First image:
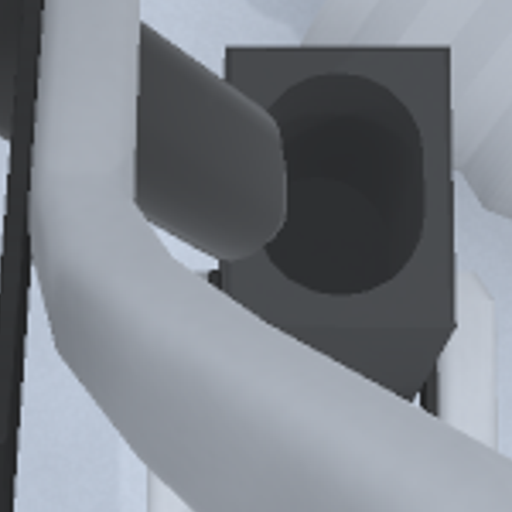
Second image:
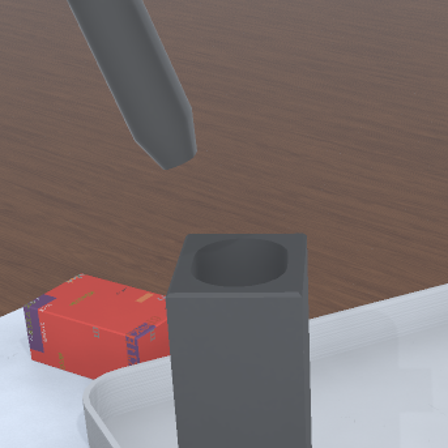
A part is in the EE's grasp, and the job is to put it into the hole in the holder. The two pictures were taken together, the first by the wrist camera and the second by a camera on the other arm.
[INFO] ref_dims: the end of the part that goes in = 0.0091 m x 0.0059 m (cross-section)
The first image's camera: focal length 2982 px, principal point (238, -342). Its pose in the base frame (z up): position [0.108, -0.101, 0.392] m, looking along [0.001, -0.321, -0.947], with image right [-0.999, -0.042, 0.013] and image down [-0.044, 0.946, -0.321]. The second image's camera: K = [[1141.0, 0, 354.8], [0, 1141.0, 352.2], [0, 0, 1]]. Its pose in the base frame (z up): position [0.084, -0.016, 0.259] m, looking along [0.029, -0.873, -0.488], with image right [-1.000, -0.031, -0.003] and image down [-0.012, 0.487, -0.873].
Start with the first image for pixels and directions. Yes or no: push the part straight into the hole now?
No. Swing the part's back end 22° right and 3° down in the image, pivoting on its leading end. Move the part 5.3 mm right and 3.1 mm up in the image. Then guide it straight in.
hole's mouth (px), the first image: (339, 182)
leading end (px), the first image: (257, 195)
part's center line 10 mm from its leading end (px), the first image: (193, 154)
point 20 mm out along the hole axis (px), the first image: (355, 115)
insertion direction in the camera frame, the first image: [-0.01, 0.35, 0.94]
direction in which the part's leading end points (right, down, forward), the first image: [0.35, 0.38, 0.86]
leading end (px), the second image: (180, 159)
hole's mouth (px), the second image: (240, 261)
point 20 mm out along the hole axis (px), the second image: (230, 80)
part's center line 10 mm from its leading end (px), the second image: (137, 68)
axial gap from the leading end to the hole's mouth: 12.6 mm
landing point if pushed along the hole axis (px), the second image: (188, 272)
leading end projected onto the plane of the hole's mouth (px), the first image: (253, 233)
